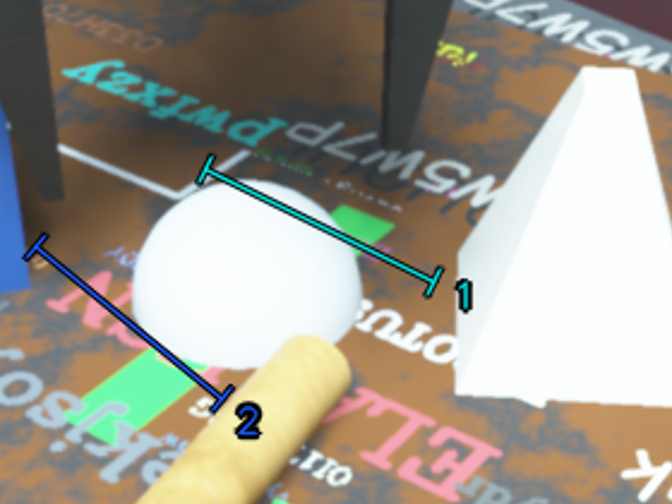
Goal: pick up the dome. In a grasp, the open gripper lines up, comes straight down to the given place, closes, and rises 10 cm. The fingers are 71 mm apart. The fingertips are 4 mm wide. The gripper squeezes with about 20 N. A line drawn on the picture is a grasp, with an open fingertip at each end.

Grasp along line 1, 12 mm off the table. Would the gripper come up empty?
Yes.
